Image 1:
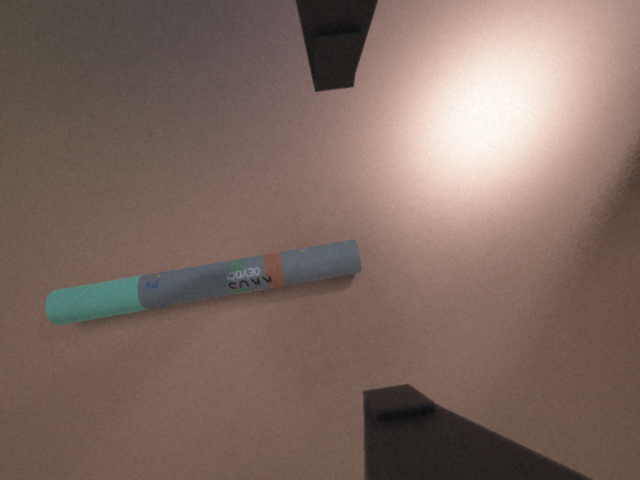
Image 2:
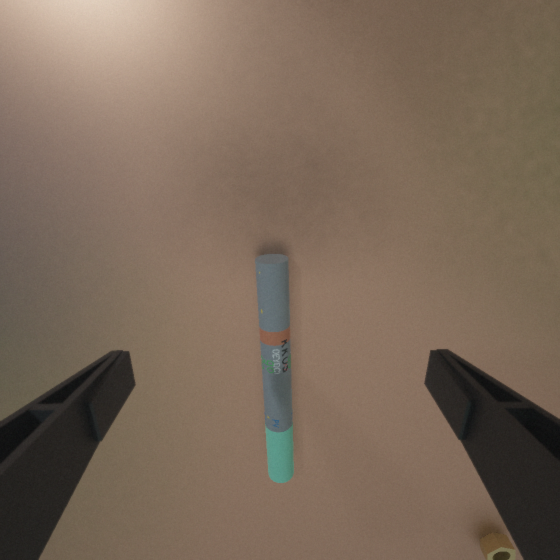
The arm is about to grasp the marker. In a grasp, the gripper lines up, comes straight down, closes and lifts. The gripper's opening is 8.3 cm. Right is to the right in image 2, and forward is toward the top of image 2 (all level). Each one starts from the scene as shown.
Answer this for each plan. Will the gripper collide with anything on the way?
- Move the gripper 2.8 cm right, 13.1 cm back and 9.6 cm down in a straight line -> Yes.
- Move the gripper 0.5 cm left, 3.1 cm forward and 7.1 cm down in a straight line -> No.
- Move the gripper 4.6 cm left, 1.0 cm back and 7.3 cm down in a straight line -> Yes.
